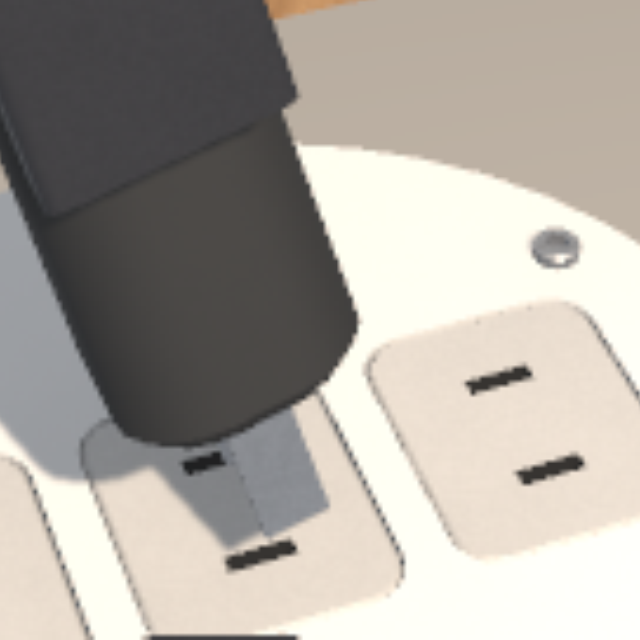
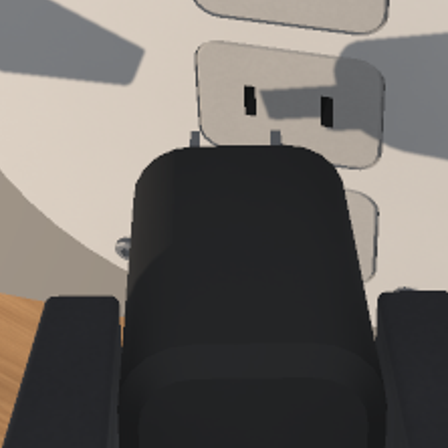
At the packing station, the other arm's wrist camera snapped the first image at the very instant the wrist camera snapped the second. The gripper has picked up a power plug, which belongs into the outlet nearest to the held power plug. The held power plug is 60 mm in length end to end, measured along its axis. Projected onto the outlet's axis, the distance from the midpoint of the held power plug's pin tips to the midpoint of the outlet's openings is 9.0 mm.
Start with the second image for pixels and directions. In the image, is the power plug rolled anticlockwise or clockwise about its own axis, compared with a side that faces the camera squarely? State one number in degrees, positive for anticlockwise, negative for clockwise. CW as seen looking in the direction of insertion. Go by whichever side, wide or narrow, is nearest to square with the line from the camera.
-3
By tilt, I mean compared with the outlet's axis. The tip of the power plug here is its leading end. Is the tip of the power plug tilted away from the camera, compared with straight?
Yes
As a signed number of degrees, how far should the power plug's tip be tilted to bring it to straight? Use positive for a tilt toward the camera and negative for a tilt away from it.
+17°
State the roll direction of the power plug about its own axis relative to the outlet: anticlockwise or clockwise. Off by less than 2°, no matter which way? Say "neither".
neither
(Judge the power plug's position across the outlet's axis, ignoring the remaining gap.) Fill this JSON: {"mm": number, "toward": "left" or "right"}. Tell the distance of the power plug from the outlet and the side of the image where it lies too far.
{"mm": 6.4, "toward": "left"}
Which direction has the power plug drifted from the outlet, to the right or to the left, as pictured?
It has drifted to the left.
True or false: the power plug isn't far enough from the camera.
False
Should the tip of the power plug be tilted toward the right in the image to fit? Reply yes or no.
yes
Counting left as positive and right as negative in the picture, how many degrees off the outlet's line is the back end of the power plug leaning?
-11°
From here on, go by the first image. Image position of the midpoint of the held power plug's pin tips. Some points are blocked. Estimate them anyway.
(276, 485)
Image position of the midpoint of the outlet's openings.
(238, 506)
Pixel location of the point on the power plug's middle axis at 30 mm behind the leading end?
(170, 215)
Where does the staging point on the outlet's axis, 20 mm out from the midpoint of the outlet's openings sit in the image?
(237, 348)
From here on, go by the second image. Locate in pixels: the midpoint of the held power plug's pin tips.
(235, 146)
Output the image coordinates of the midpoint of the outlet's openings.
(288, 106)
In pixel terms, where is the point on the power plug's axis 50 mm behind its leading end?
(249, 379)
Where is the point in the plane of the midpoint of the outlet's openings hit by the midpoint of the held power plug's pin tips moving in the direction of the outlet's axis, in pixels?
(247, 106)
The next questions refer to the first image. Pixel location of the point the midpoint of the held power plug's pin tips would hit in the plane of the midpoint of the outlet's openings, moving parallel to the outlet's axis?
(276, 555)
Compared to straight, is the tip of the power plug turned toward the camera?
Yes
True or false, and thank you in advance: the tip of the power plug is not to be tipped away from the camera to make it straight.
False
